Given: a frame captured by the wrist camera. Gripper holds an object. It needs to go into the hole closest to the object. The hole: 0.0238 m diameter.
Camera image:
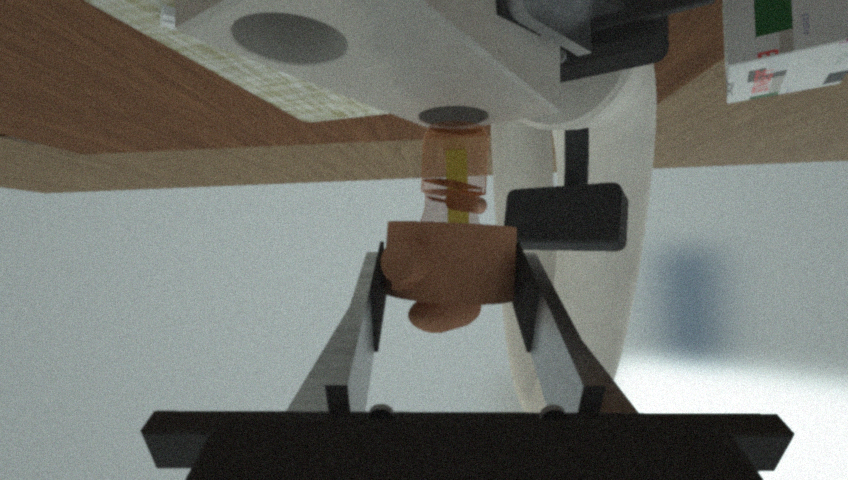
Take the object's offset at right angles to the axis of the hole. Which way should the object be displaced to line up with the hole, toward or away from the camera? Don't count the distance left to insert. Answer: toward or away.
toward
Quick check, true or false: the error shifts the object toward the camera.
False
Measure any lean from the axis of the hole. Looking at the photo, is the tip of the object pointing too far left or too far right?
It's pointing too far right.
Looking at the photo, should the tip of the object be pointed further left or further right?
It should be pointed further left.
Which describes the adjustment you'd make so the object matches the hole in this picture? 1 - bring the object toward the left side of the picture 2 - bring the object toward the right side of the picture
1
